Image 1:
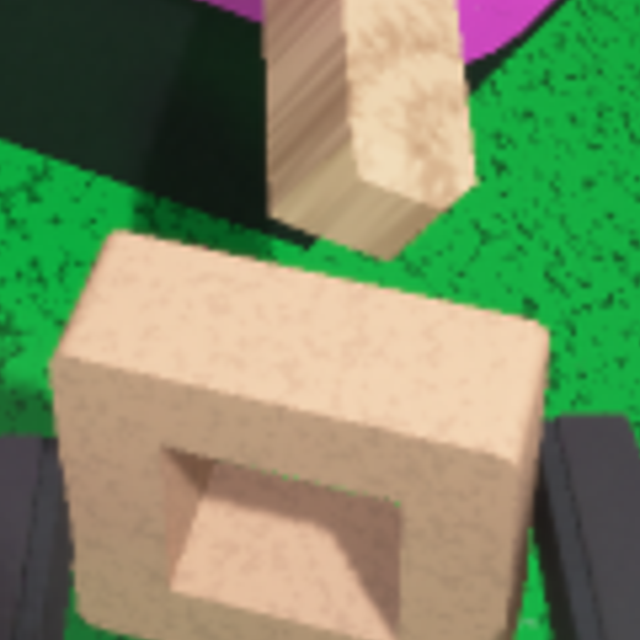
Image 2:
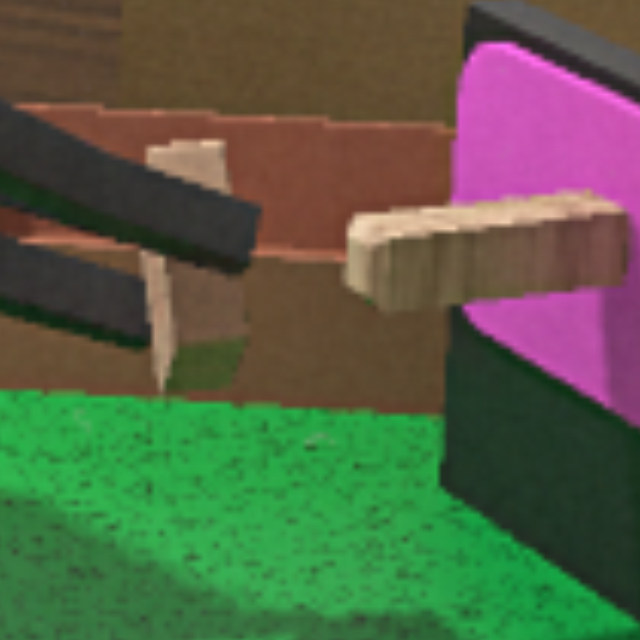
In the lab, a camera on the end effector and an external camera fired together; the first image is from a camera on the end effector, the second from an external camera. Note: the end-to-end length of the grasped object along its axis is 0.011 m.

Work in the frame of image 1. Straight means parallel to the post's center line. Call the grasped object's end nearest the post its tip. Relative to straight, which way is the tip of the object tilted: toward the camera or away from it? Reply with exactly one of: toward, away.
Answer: away

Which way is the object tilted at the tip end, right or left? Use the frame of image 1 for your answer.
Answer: Right

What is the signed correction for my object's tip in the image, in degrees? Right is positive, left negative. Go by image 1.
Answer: -17°

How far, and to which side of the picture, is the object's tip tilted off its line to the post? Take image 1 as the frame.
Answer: 17° to the right

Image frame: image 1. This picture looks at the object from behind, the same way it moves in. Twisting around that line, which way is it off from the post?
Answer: Counterclockwise.

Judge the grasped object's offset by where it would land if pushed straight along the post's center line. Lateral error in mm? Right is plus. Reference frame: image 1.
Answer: -4.4 mm

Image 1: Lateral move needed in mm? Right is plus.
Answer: 4.4 mm

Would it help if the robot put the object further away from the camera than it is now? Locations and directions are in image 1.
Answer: Yes

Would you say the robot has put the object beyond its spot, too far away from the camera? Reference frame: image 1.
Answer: No

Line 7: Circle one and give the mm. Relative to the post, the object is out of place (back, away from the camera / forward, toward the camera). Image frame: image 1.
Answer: Forward, toward the camera, 3.6 mm
